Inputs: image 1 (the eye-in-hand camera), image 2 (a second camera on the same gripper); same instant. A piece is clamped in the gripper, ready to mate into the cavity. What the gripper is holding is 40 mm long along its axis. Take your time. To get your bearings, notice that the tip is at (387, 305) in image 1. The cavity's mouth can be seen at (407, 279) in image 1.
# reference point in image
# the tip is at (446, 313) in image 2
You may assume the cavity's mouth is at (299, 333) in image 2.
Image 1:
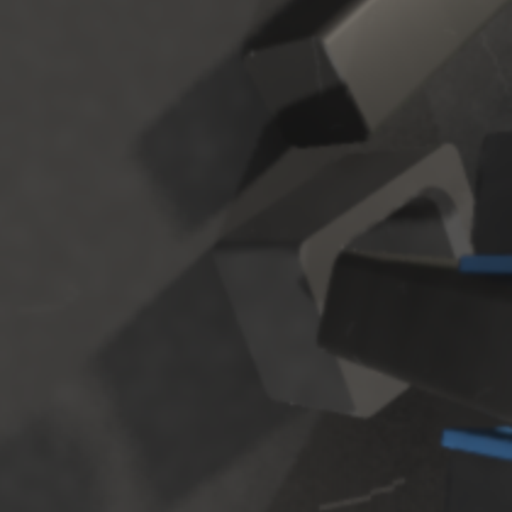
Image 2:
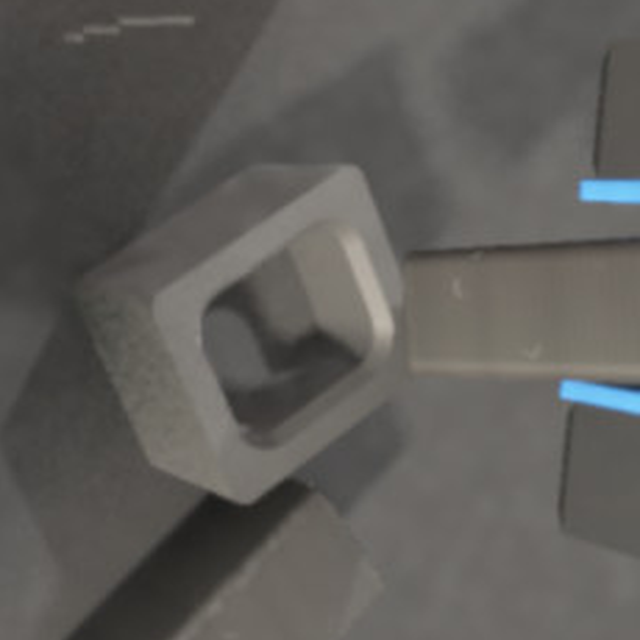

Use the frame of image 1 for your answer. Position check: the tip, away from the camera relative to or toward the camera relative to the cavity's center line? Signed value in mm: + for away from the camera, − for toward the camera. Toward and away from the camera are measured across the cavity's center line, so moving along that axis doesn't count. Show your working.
Image 1: tip at (387, 305), cavity at (407, 279)
Image 2: tip at (446, 313), cavity at (299, 333)
Let g be the gap along the axis, d the offset away from image 1's camera, and s the offset downward in image 1
s ≈ 3.1 mm
In image 1 it looks -1.7 mm out along the axis: 0.81 g + 0.59 d - 0.01 s = -1.7
In image 2 it looks 12.1 mm out along the axis: 0.72 g - 0.69 d - 0.1 s = 12.1
Solving: g = 6.3 mm, d = -11.4 mm
Answer: -11.4
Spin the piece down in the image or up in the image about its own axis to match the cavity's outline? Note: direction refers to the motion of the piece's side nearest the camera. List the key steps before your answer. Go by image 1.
Across its tip, its midline runs from (375, 355) to (399, 253)
Matched to the cavity, that would run from (402, 350) to (371, 259)
So it's rolled about 32° up in the image
Answer: Down
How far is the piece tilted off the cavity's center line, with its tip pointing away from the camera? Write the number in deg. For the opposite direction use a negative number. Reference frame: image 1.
+13
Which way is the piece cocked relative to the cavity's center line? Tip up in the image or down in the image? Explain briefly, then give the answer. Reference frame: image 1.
Tip at (387, 305)
10 mm back along its center line: (461, 326)
If it were straight, that would be at (482, 312)
The difference has a component of 15.0 px down in the image
At about 9.74 px/mm, that's 15.0 / 9.74 = 1.5 mm
Its tail end leans asin(1.5 / 10) = 9° that way, so its tip points up in the image
Answer: Up
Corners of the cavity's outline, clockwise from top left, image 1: (332, 261), (441, 184), (478, 297), (374, 376)
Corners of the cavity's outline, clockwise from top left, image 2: (196, 316), (341, 216), (393, 350), (256, 452)
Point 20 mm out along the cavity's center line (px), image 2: (493, 372)
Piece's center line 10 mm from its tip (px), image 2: (566, 311)
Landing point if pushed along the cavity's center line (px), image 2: (389, 304)
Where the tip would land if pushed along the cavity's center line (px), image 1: (335, 301)
